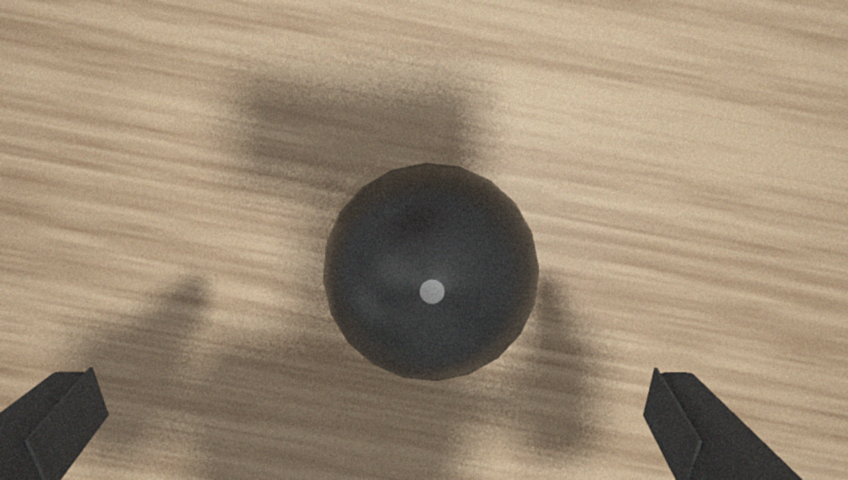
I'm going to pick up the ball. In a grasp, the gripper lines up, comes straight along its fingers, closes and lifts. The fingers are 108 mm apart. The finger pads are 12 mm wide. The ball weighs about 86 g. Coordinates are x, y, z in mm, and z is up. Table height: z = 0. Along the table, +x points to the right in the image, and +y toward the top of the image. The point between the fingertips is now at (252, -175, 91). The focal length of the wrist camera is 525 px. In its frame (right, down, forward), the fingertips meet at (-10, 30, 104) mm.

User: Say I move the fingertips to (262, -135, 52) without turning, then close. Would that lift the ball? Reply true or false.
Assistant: false

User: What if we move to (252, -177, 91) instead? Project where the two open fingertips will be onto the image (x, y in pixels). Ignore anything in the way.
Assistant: (102, 405) and (647, 405)

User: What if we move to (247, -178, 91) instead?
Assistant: (74, 406) and (619, 407)

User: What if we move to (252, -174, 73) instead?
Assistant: (148, 358) and (615, 358)

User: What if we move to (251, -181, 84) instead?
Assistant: (114, 408) and (623, 409)

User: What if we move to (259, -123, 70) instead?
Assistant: (172, 135) and (647, 135)

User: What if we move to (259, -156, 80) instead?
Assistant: (158, 288) and (657, 288)
